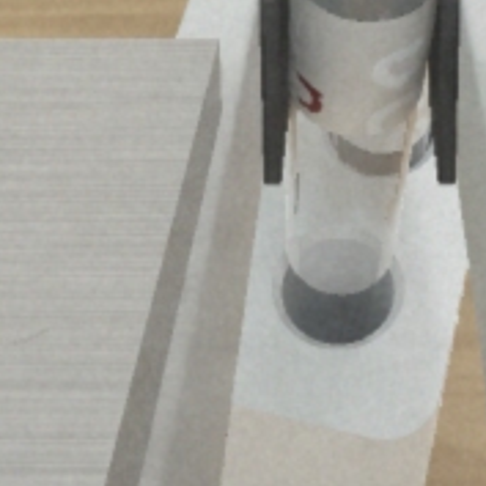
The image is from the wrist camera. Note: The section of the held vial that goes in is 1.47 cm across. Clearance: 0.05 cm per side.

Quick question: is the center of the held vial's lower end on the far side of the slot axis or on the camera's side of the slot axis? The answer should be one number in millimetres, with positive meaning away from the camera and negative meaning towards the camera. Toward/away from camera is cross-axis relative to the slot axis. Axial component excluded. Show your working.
Tip at (339, 245), slot at (338, 285)
Gap along the axis ≈ 7.5 mm
Pushed straight in, it lands at (339, 270)
Its miss has a component of 15.9 px away from the camera
Scale that way ≈ 6.69 px/mm
Offset = 15.9 / 6.69 = 2.4 mm
Answer: 2.4
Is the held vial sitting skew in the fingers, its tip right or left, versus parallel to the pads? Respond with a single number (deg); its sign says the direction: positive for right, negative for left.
-3
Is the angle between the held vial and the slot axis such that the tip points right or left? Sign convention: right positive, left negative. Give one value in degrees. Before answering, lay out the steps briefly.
Tip at (339, 245)
50 mm back along its center line: (358, 48)
If it were straight, that would be at (344, 31)
The difference has a component of 14.2 px right
At about 9.41 px/mm, that's 14.2 / 9.41 = 1.5 mm
Its rear end leans asin(1.5 / 50) = 2° that way, so its tip points left
Answer: -2
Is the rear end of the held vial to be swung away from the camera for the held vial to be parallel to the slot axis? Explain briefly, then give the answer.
If it were straight, the held vial would be seen about 27° from end-on
It's seen about 24° from end-on
Its rear end leans 27 - 24 = 3° towards the camera, so its tip points away from the camera
Answer: Yes
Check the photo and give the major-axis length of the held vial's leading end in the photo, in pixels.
98 px
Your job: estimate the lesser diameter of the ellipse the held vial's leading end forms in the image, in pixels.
91 px
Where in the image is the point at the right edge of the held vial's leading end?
(388, 247)
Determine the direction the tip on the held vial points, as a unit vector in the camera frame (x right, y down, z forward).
[-0.05, 0.60, 0.80]
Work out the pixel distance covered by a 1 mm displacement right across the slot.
7.2
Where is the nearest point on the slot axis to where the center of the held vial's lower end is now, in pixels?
(338, 261)
